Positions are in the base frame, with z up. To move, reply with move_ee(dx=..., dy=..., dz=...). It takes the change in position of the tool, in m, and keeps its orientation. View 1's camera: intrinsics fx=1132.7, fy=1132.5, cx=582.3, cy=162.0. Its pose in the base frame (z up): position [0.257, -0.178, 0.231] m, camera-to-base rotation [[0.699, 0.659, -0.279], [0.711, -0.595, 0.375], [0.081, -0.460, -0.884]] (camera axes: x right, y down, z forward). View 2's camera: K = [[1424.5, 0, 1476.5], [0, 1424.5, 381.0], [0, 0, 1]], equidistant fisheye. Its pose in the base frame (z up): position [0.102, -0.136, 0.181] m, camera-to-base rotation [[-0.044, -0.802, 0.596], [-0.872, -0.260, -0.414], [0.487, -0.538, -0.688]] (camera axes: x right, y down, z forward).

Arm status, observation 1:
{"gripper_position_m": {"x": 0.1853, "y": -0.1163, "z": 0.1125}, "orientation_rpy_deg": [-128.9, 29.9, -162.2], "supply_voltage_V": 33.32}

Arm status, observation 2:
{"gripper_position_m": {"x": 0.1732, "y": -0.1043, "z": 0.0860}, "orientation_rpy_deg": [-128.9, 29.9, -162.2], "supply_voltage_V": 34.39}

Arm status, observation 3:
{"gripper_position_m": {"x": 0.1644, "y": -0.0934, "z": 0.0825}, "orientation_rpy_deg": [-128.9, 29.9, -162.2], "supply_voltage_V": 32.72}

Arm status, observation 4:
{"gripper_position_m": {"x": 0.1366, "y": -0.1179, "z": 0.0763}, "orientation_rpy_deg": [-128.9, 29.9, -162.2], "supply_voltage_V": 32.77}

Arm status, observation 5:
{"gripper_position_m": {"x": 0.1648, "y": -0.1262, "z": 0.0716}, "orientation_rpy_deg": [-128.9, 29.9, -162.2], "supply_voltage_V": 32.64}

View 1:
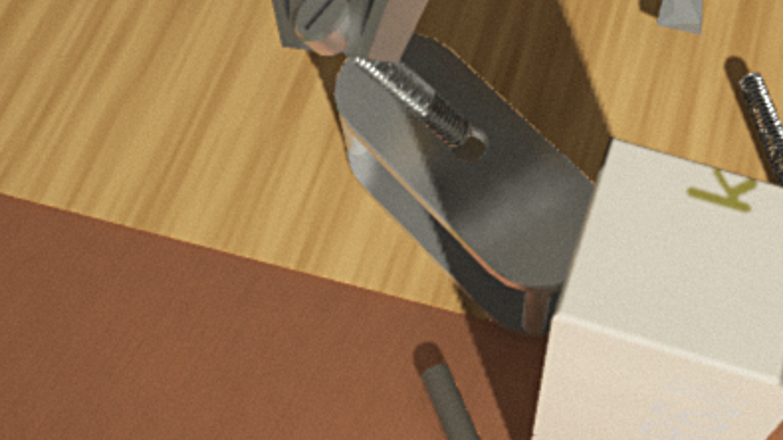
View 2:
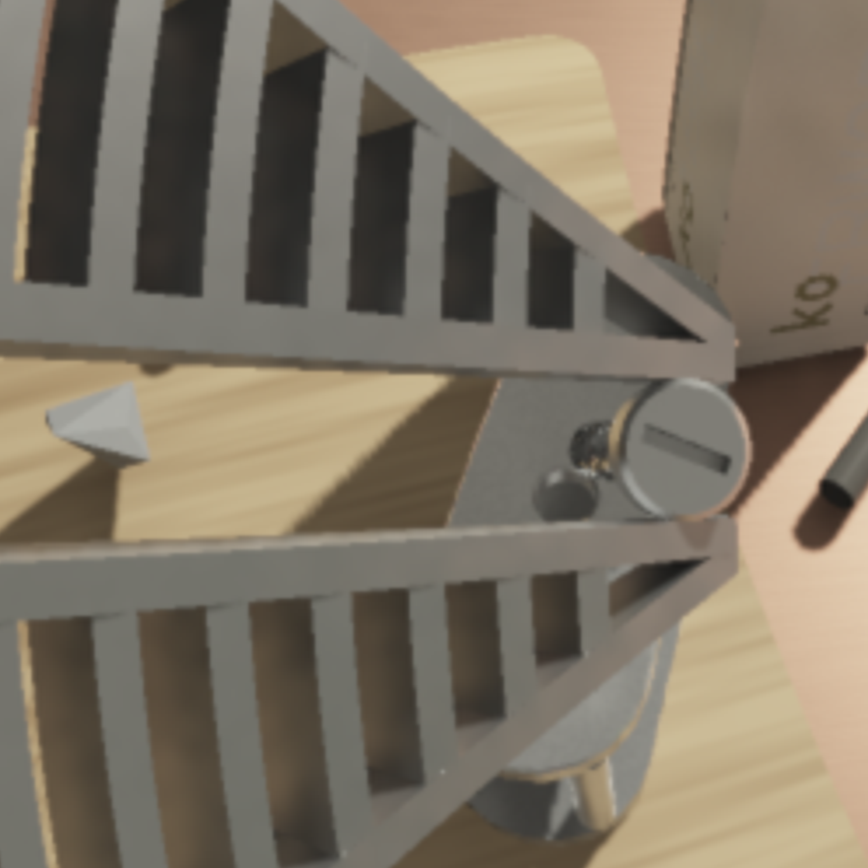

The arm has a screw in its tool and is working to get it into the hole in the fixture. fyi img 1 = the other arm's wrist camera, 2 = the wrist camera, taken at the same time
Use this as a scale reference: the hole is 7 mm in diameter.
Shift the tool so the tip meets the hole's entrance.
move_ee(dx=-0.0011, dy=0.0033, dz=-0.0097)
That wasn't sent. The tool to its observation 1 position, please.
move_ee(dx=0.0205, dy=0.0099, dz=0.0409)
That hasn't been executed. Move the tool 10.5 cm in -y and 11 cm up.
move_ee(dx=0.0000, dy=-0.1050, dz=0.1100)
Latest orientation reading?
[-128.9, 29.9, -162.2]
